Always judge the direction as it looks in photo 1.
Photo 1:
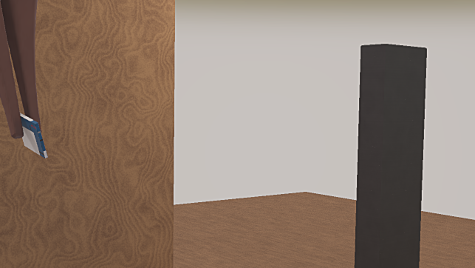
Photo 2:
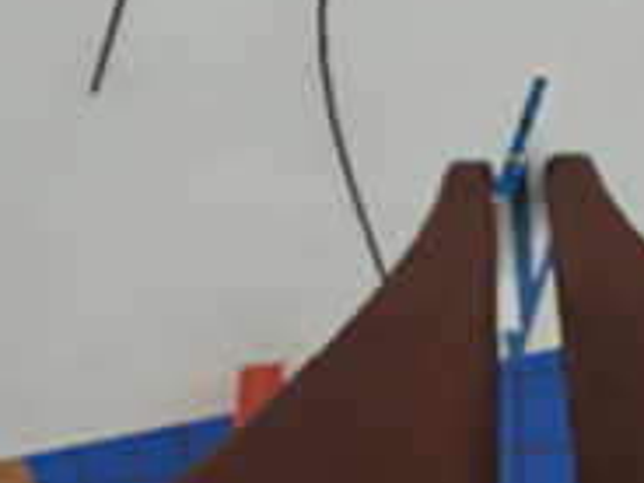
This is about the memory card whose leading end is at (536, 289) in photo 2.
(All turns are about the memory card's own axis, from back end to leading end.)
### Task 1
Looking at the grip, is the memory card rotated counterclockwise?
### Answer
Yes
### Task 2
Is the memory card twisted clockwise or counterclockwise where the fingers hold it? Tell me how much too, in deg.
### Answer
Counterclockwise, 16.9 degrees
